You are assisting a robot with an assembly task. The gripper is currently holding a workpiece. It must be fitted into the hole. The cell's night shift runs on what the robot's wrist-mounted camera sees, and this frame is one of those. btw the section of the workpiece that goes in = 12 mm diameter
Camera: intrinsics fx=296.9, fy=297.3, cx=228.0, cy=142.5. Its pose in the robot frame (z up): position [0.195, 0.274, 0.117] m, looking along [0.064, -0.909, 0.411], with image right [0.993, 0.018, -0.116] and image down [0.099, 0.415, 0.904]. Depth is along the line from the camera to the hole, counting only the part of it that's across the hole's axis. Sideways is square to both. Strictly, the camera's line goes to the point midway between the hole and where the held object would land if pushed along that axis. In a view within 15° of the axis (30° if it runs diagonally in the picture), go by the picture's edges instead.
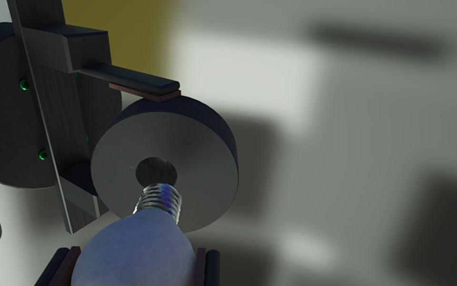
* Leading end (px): (161, 198)
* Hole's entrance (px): (156, 175)
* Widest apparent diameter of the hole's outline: 42 px
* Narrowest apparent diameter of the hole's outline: 34 px
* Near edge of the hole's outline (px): (161, 158)
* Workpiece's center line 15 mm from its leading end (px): (150, 235)
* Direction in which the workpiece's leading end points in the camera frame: [-0.01, -0.45, 0.89]
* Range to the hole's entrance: 10.0 cm
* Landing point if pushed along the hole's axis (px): (168, 176)
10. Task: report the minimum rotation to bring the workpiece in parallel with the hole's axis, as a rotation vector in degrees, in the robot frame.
[0, 0, 0]
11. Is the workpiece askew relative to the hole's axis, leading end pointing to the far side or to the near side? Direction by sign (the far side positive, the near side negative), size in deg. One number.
0
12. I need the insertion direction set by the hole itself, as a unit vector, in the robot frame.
[0.00, -1.00, -0.04]
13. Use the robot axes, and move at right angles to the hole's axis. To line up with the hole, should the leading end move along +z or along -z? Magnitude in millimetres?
-z, 0.1 mm
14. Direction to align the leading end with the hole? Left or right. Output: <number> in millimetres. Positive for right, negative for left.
-3.8
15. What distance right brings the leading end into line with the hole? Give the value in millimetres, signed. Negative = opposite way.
-3.8
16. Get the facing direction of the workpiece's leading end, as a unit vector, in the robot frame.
[0.00, -1.00, -0.04]
